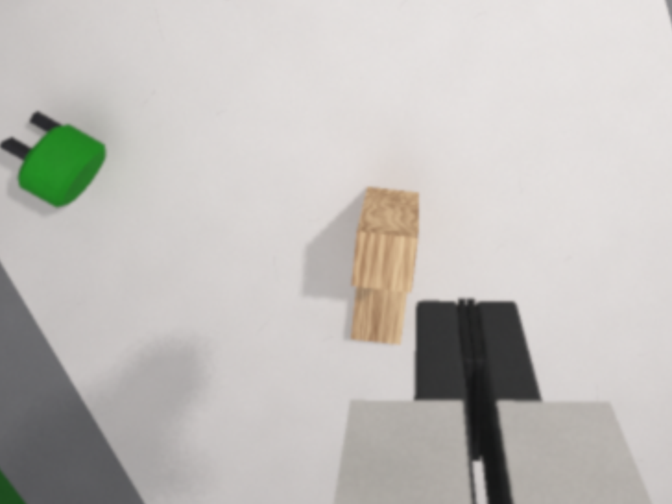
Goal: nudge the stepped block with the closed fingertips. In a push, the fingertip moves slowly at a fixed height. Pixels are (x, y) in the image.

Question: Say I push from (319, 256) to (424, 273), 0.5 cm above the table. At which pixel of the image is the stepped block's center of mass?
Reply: (386, 251)

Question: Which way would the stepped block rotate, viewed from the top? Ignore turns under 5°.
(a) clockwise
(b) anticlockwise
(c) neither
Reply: b
